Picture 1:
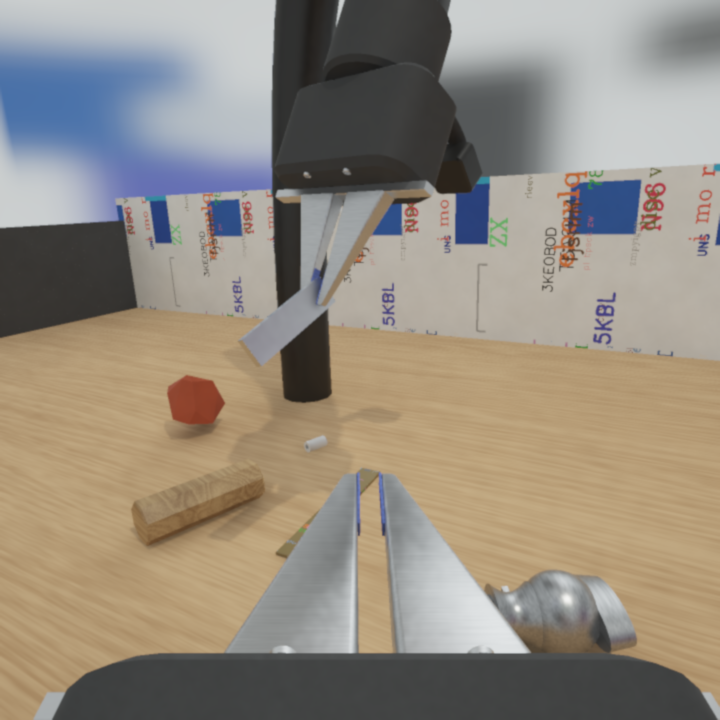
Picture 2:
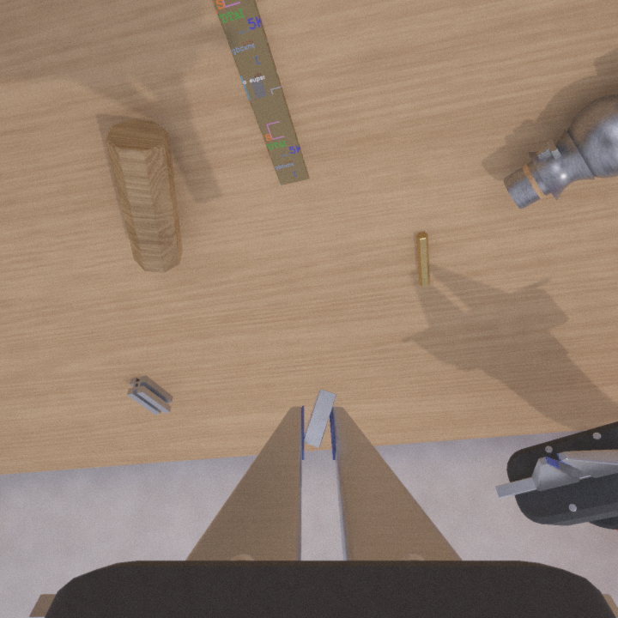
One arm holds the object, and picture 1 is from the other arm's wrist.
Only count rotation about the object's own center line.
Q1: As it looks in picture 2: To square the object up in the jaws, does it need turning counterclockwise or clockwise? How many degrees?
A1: counterclockwise, 19°

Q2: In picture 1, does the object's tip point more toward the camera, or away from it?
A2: toward

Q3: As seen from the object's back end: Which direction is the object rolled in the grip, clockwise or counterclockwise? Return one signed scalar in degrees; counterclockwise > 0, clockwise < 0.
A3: -19

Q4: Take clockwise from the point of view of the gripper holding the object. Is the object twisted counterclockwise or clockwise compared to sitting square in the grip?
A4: clockwise
